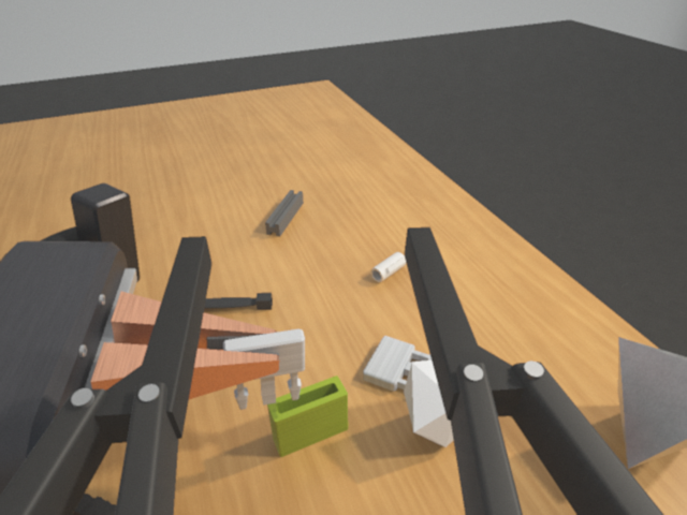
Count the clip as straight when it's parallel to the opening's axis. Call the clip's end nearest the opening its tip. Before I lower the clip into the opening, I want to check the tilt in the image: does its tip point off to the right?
No

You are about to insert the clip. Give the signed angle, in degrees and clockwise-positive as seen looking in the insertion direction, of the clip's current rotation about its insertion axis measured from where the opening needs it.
+10°

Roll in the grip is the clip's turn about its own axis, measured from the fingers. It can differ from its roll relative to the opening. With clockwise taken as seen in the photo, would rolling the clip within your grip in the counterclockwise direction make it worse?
Yes

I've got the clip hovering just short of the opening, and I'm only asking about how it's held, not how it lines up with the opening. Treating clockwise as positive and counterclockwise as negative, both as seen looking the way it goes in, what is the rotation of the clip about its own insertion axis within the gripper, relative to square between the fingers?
-5°

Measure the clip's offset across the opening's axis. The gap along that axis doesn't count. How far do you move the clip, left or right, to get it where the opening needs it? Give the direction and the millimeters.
21.1 mm right

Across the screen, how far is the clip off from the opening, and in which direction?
21.1 mm to the left

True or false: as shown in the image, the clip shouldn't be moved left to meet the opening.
True

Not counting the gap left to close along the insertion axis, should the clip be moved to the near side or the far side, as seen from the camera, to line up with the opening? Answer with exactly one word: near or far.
far
